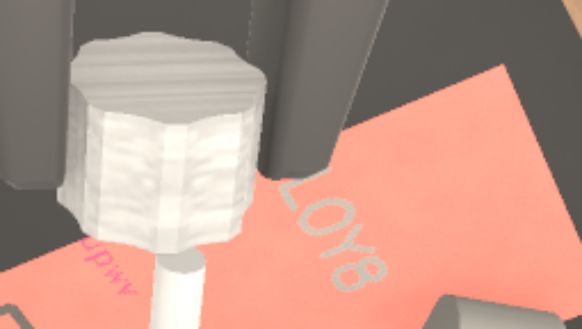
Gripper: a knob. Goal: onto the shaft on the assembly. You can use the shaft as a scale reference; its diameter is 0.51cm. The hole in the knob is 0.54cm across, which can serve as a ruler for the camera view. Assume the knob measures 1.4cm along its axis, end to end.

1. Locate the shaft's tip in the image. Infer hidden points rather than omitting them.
(180, 258)

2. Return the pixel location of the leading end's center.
(153, 199)

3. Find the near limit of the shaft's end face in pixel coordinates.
(179, 273)

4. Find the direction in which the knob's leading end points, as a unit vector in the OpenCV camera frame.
[-0.02, 0.91, 0.42]

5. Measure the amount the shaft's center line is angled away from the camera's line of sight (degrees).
54.7

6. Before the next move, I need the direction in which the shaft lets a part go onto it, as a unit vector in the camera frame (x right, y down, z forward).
[-0.03, 0.90, 0.43]

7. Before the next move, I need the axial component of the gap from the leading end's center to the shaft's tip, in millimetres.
5.9

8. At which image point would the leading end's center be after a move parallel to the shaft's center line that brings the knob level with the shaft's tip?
(149, 247)

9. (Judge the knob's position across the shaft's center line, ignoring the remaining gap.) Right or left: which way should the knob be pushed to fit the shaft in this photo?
It should be pushed to the right.

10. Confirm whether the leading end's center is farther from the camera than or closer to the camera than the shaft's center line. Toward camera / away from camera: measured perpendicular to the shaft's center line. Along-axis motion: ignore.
farther

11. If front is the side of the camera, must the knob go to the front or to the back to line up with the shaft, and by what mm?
To the front, 1.3 mm.

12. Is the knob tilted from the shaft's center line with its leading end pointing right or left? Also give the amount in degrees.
0.3° right

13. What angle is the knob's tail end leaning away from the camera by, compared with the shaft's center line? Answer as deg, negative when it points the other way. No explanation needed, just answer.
+0.4
